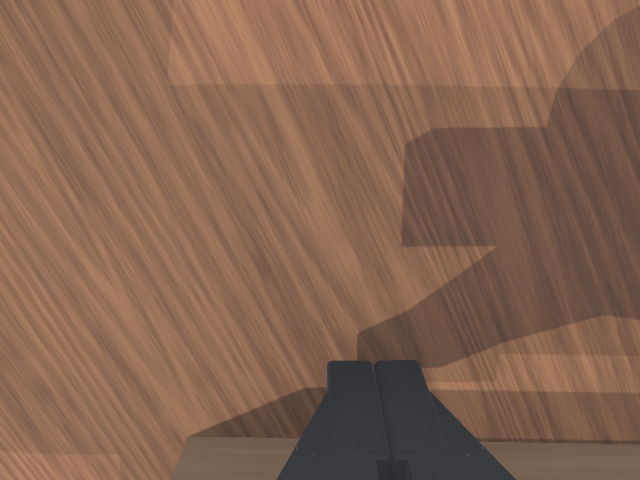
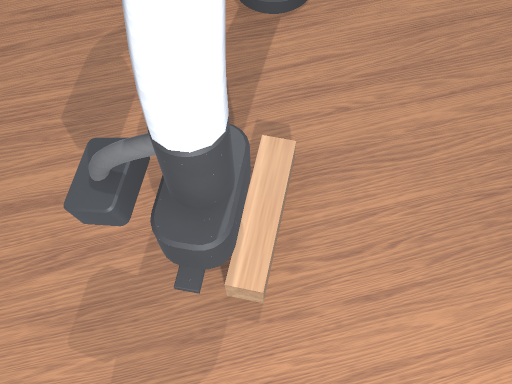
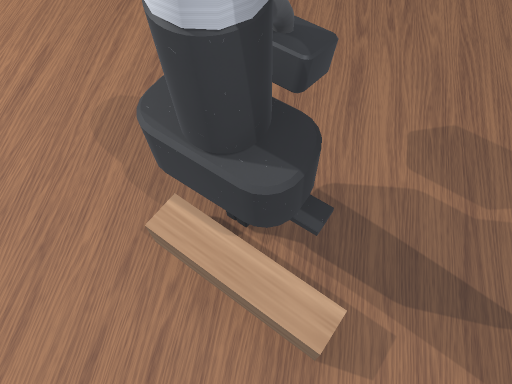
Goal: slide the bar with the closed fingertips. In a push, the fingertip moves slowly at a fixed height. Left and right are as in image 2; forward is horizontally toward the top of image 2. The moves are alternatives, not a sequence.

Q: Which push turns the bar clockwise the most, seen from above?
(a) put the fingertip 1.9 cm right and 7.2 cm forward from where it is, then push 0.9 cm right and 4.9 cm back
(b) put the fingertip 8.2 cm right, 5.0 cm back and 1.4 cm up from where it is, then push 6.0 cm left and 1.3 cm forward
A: (b)

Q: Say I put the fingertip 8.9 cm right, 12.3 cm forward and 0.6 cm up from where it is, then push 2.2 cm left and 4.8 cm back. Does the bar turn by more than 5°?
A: No

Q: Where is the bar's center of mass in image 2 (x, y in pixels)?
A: [262, 215]

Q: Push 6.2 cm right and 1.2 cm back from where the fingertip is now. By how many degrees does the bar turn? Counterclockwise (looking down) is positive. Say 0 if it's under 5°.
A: 36

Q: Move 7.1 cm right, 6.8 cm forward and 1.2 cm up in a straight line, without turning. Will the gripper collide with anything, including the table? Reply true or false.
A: true

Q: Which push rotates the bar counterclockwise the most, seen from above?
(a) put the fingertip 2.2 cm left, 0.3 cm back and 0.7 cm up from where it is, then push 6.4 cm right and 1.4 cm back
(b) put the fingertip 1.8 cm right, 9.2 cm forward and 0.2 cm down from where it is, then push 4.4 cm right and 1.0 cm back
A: (a)
